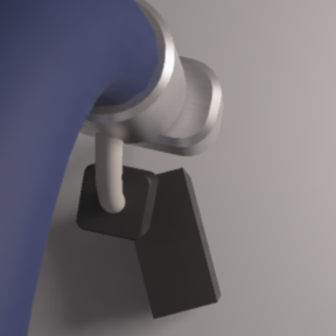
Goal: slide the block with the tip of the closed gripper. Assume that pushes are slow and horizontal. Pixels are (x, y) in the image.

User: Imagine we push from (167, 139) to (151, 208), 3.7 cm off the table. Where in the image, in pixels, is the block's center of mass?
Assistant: (173, 242)

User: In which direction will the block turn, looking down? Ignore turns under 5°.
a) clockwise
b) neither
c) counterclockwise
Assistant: c
